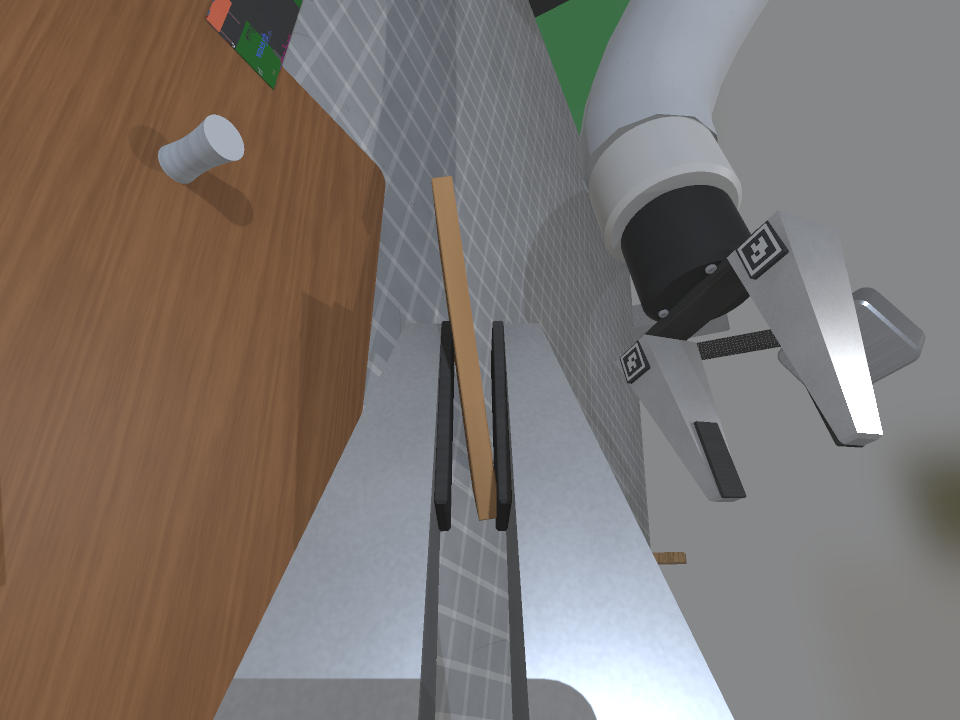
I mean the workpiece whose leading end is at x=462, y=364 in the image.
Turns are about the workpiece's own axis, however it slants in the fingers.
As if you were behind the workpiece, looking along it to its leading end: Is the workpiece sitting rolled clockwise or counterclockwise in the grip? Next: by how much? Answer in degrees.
counterclockwise, 8°

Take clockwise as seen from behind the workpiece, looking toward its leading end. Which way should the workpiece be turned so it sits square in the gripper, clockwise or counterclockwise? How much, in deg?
clockwise, 8°

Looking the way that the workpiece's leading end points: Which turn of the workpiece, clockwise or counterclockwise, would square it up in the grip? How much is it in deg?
clockwise, 8°

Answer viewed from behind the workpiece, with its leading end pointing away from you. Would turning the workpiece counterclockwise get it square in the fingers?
no
